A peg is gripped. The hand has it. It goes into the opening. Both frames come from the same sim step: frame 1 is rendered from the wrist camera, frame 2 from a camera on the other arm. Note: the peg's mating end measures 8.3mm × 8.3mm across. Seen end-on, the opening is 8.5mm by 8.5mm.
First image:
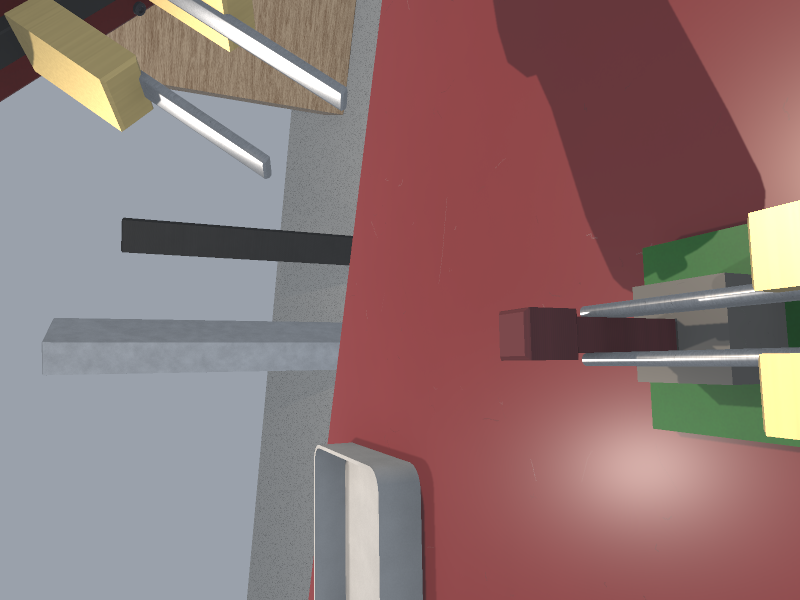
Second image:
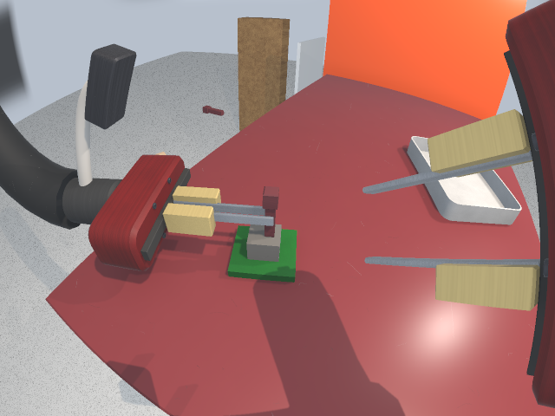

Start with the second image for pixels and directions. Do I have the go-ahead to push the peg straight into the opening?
Yes. It's lined up and straight, so slide it straight in.
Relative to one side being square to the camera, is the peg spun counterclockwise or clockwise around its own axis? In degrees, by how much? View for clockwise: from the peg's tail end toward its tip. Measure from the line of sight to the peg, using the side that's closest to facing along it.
Can't tell exactly from this view: somewhere between 13° clockwise and 21° counterclockwise. A closer look or another angle would help.
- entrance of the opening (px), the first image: [664, 336]
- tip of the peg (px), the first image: [663, 336]
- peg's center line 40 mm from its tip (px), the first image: [536, 335]
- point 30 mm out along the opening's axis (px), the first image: [572, 335]
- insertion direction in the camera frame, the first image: [0.91, 0.03, 0.40]
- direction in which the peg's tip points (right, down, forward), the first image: [0.91, 0.03, 0.40]
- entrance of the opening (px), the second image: [269, 233]
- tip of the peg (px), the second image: [269, 233]
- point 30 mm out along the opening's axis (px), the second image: [270, 207]
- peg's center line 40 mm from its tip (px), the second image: [270, 197]
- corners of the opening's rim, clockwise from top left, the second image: [265, 229], [274, 230], [274, 237], [264, 236]
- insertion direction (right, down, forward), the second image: [-0.04, 0.75, 0.66]
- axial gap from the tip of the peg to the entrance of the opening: 0 mm
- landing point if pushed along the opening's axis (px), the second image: [269, 233]
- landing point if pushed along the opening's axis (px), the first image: [663, 336]
